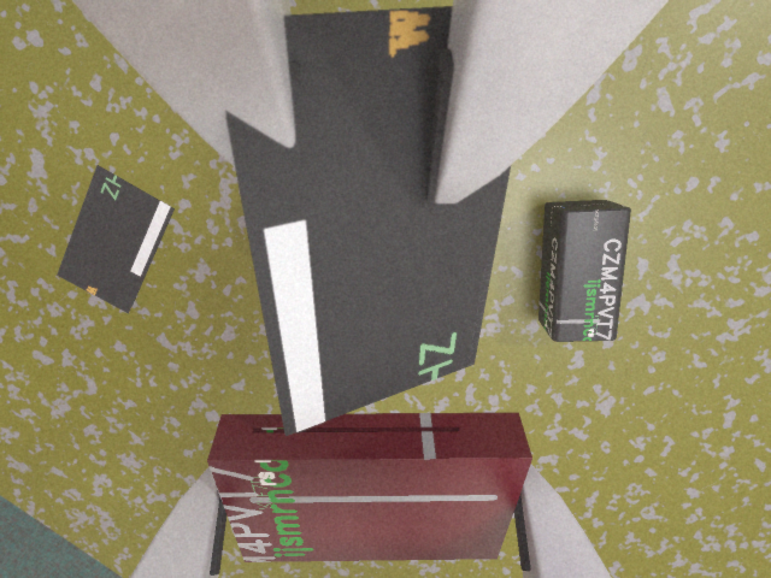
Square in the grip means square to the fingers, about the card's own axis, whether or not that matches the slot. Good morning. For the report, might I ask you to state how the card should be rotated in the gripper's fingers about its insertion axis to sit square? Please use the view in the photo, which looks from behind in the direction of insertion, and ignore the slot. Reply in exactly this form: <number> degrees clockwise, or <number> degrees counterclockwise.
25 degrees clockwise
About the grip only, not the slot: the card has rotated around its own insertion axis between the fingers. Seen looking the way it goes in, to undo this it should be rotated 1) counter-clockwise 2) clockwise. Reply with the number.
2
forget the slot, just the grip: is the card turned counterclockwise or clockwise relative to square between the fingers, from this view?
counterclockwise
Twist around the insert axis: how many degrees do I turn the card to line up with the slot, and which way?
25°, clockwise
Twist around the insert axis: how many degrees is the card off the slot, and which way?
25°, counterclockwise
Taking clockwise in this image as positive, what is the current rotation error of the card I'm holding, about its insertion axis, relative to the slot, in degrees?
-25°
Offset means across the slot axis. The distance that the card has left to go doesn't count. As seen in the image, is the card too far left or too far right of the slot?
Too far right
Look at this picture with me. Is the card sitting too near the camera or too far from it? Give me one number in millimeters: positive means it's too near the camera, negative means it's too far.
-3.3 mm
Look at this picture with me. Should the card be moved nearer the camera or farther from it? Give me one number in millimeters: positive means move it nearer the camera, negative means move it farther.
+3.3 mm
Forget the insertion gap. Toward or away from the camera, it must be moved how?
Toward the camera
